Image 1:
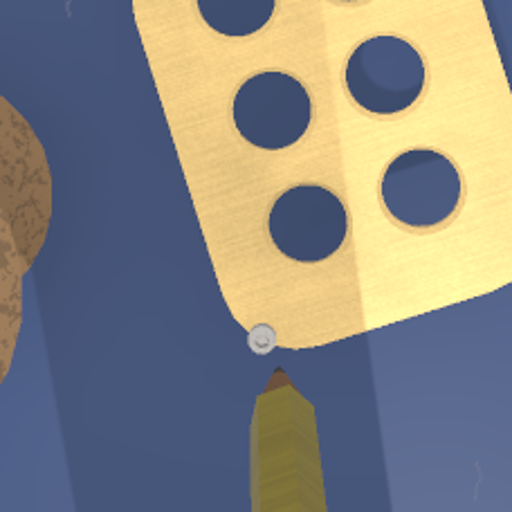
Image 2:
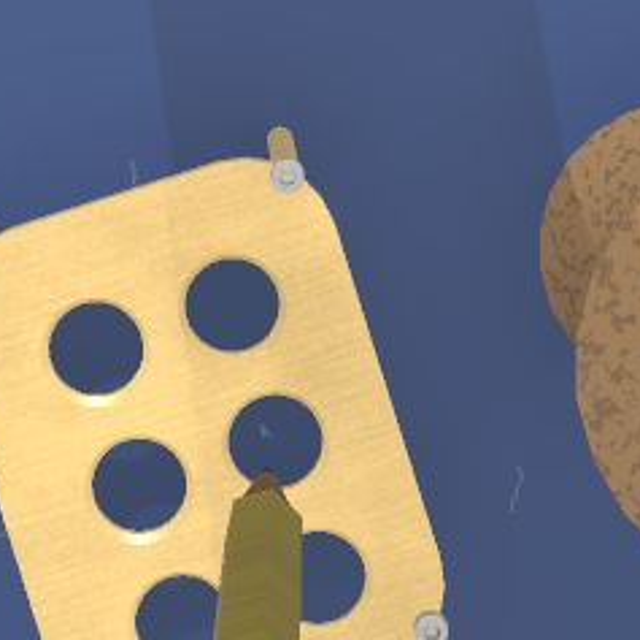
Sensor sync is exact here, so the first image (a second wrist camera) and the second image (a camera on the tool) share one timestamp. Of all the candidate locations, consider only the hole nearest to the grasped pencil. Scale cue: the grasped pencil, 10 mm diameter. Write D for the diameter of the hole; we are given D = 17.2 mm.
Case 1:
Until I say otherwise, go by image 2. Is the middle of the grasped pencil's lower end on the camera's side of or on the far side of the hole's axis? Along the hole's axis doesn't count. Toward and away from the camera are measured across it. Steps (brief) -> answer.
Image 2: leading end at x=267, y=469, hole at x=232, y=308
Image 1: leading end at x=278, y=369, hole at x=307, y=226
Let g be the gap along the axis, d the offset away from image 2's camera, and s the offset to the right in image 2
s ≈ 3.9 mm
In image 2 it looks 20.3 mm out along the axis: 0.37 g + 0.93 d - 0.02 s = 20.3
In image 1 it looks 21.8 mm out along the axis: 0.36 g - 0.93 d + 0.09 s = 21.8
Solving: g = 57.3 mm, d = -0.9 mm
Answer: camera's side
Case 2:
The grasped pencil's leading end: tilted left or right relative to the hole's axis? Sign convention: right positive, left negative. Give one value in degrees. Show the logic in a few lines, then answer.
Leading end at x=267, y=469
30 mm back along its center line: x=257, y=610
If it were straight, that would be at x=278, y=611
The difference has a component of 21.0 px left
At about 9.04 px/mm, that's 21.0 / 9.04 = 2.3 mm
Its back end leans asin(2.3 / 30) = 4° that way, so its leading end points right
Answer: 4
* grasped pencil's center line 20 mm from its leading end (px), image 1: x=283, y=442
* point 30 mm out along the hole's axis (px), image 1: x=305, y=286
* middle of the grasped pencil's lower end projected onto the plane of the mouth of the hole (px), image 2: x=253, y=302
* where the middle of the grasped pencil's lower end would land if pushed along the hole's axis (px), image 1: x=289, y=231
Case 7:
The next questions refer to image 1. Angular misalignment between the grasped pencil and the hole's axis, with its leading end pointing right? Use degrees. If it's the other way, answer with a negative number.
-4
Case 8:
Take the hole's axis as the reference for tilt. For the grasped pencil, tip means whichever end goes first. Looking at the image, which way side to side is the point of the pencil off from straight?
Left
